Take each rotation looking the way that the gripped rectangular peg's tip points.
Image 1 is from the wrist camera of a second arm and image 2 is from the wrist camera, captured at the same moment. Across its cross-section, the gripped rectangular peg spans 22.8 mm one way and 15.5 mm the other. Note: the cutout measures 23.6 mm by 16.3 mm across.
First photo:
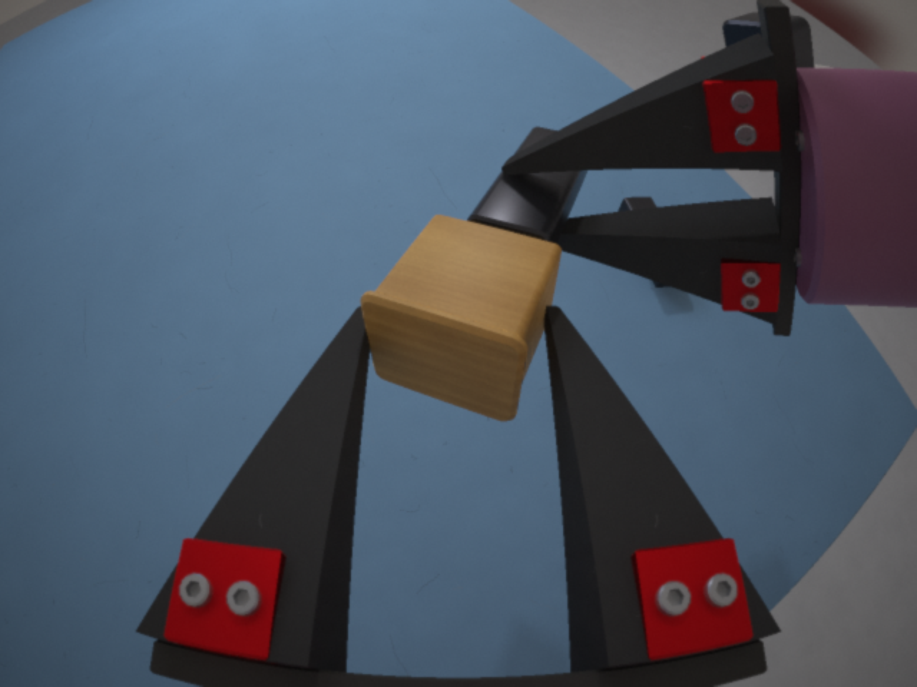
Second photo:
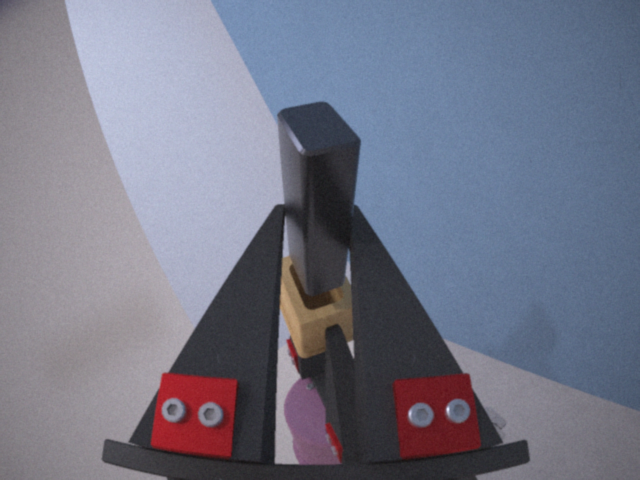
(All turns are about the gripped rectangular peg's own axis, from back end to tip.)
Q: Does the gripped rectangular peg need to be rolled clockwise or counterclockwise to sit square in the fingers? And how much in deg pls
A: clockwise, 22°
